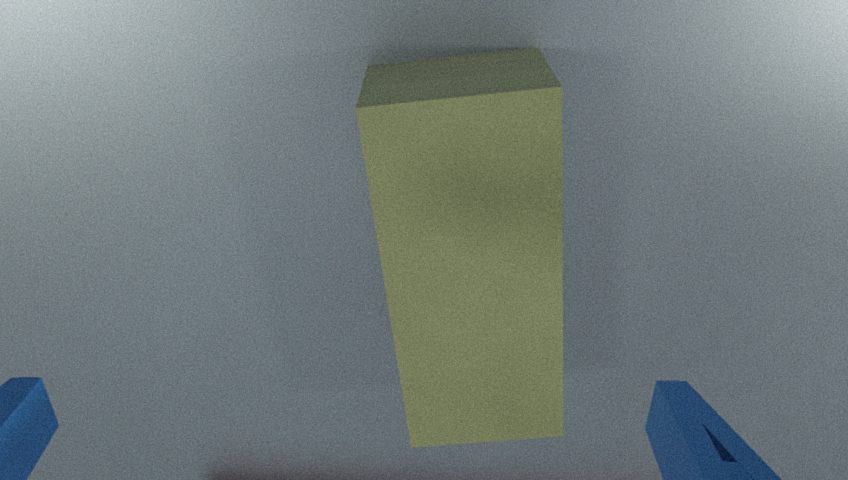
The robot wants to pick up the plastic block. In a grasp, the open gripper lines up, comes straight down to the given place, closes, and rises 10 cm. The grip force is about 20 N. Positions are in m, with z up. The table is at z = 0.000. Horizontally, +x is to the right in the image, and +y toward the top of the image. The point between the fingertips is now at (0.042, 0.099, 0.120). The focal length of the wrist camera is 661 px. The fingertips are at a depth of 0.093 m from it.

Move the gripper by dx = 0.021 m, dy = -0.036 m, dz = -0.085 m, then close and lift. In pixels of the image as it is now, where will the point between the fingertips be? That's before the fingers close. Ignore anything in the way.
(461, 282)

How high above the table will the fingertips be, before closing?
0.034 m

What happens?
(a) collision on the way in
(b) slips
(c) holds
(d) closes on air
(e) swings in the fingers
c
